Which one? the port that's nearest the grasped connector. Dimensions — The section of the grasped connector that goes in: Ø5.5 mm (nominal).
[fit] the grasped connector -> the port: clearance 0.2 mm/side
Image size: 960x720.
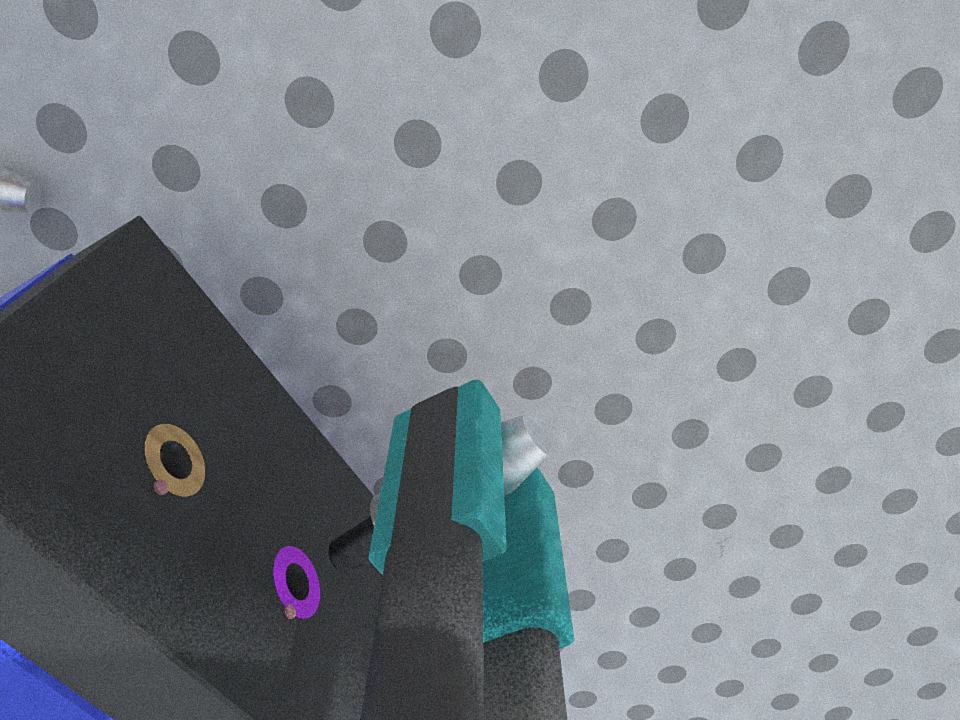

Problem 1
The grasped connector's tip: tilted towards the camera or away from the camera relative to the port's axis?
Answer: Away
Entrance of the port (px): (297, 581)
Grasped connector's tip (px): (337, 558)
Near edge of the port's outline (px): (286, 586)
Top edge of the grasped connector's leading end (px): (332, 547)
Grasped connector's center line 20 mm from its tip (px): (440, 494)
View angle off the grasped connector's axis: 55.2 deg
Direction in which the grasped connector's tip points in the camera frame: [-0.79, 0.54, 0.28]
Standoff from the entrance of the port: 8.2 mm
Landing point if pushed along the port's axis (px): (293, 577)
